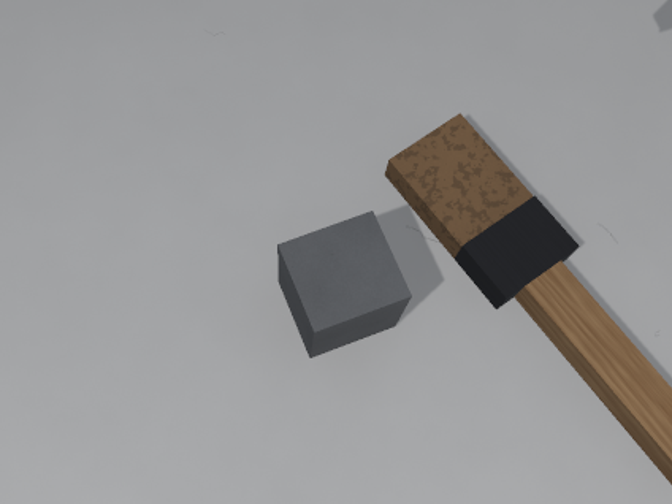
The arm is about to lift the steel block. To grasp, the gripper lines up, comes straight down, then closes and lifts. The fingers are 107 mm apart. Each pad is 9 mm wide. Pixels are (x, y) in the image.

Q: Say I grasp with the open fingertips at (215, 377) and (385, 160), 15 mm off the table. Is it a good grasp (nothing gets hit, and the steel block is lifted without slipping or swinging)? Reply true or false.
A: false
